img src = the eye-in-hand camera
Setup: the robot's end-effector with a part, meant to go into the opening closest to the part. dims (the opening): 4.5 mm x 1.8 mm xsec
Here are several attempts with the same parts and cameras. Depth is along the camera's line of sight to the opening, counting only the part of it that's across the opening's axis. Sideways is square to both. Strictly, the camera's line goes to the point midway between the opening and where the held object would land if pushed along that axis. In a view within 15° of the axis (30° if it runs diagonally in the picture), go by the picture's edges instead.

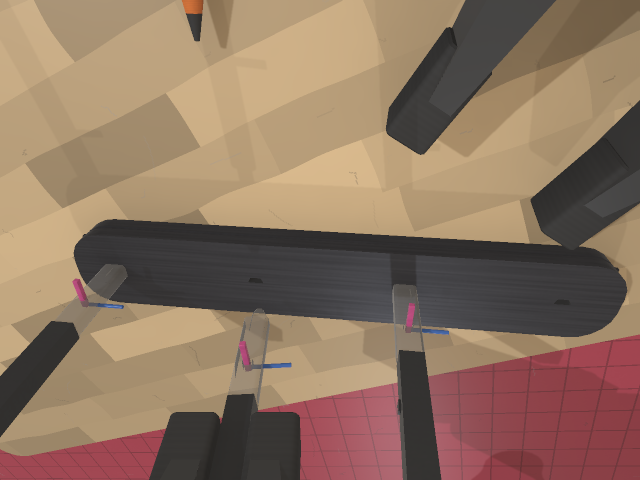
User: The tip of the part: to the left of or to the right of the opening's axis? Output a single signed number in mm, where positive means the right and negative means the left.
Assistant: 4.0
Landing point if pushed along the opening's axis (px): [266, 289]
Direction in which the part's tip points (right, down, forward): [0.00, -0.54, 0.84]

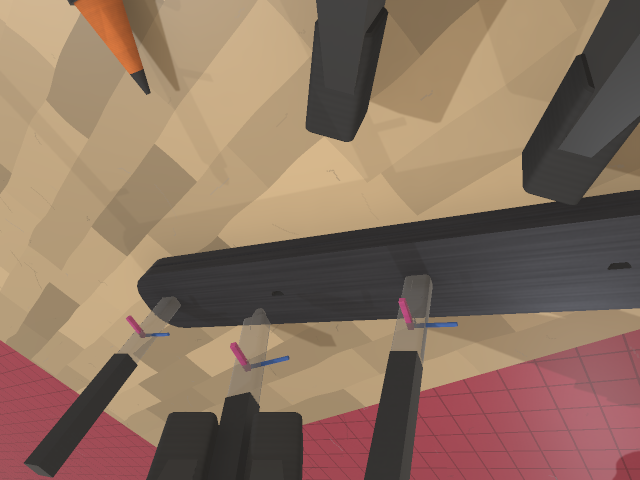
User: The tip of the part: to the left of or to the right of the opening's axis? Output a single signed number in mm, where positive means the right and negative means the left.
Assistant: -2.4
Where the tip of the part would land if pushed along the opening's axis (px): [272, 285]
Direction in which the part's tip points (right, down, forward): [0.00, -0.54, 0.84]
